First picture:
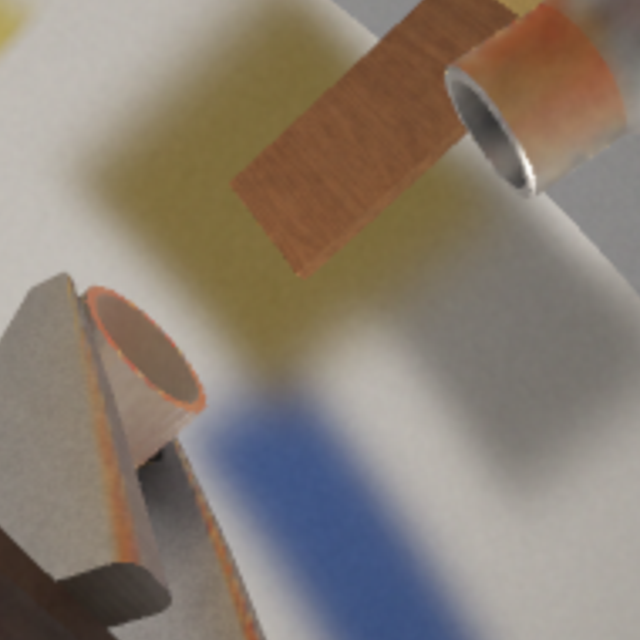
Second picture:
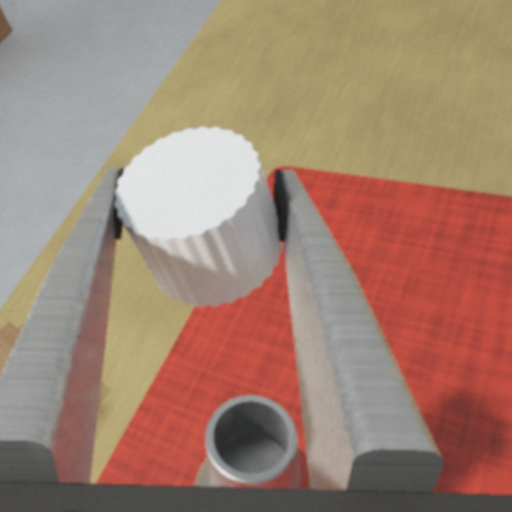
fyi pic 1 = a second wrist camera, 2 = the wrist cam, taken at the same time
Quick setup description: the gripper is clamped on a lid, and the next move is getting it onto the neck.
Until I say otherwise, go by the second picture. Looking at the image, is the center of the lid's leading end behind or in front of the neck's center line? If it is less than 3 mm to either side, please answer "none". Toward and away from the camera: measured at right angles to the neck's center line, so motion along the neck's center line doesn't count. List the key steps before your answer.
The second picture: leading end at (215, 247), neck at (250, 435)
The first picture: leading end at (148, 347), neck at (487, 134)
Let g be the gap along the axis, d the offset away from the second picture's camera, and s the offset to the right in the second picture
s ≈ -2.2 mm
In the second picture it looks 38.5 mm out along the axis: 0.48 g + 0.87 d + 0.01 s = 38.5
In the first picture it looks 68.7 mm out along the axis: 0.97 g + 0.21 d - 0.12 s = 68.7
Solving: g = 69.2 mm, d = 6.1 mm
Final answer: behind

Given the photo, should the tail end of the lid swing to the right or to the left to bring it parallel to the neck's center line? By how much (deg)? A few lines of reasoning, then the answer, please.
Leading end at (215, 247)
20 mm back along its center line: (188, 187)
If it were straight, that would be at (205, 179)
The difference has a component of 17.6 px to the left
At about 4.92 px/mm, that's 17.6 / 4.92 = 3.6 mm
Its tail end leans asin(3.6 / 20) = 10° that way, so its leading end points to the right
Final answer: 10° right

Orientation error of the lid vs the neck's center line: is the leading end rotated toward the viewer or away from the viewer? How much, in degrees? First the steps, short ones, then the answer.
Leading end at (215, 247)
20 mm back along its center line: (188, 187)
If it were straight, that would be at (205, 179)
The difference has a component of 4.0 px toward the viewer
At about 3.22 px/mm, that's 4.0 / 3.22 = 1.2 mm
Its tail end leans asin(1.2 / 20) = 3° that way, so its leading end points away from the viewer
Final answer: 3° away
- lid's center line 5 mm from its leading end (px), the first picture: (129, 365)
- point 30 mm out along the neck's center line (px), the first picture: (339, 232)
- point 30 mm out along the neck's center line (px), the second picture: (242, 372)
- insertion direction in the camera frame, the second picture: [0.14, 0.79, 0.59]
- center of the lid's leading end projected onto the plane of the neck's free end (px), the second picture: (240, 417)
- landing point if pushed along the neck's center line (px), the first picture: (478, 134)

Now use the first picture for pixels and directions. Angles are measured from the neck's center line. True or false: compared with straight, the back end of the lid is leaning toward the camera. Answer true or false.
false
